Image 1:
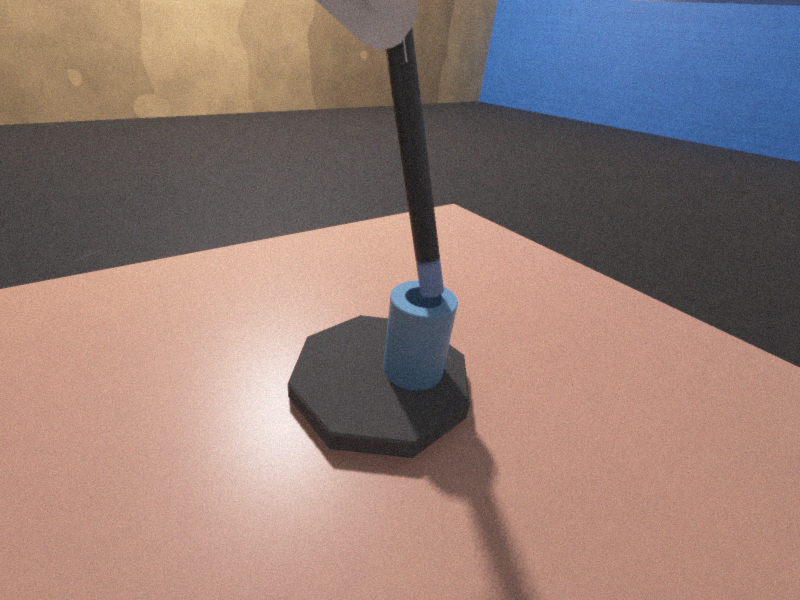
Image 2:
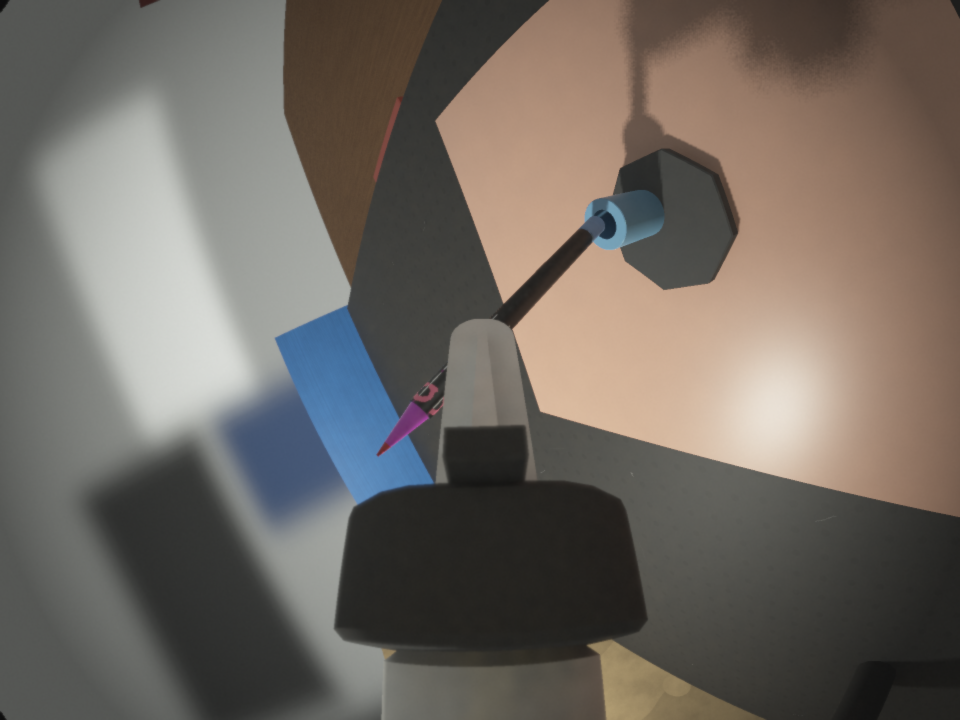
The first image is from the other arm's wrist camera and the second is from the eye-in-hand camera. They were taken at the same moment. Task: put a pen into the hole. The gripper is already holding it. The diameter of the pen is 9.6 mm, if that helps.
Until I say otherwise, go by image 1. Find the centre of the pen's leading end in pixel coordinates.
(432, 294)

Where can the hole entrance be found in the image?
(424, 297)

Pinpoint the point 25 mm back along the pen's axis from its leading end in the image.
(424, 233)

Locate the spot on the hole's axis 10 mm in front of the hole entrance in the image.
(427, 275)

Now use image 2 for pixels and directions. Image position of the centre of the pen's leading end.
(597, 223)

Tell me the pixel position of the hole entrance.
(604, 224)

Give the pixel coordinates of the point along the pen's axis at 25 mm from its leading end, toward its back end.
(574, 247)

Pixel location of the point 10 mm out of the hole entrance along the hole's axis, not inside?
(591, 228)

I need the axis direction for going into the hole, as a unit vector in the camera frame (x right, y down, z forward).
[0.81, -0.42, 0.41]

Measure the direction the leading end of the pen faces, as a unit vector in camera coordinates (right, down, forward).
[0.63, -0.68, 0.37]

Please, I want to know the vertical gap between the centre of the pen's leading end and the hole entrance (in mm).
1.4

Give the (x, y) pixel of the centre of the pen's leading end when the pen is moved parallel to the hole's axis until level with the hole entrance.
(599, 222)

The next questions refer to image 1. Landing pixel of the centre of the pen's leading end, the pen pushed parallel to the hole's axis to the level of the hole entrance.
(432, 297)

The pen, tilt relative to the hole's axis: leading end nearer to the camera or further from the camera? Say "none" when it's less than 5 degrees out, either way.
Nearer

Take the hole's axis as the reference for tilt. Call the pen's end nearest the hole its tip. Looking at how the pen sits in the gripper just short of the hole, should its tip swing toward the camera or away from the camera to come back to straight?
Its tip should swing 10° away from the camera.

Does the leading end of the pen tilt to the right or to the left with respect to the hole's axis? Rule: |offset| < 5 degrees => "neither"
Right

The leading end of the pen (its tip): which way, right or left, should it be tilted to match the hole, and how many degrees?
Left, 16°
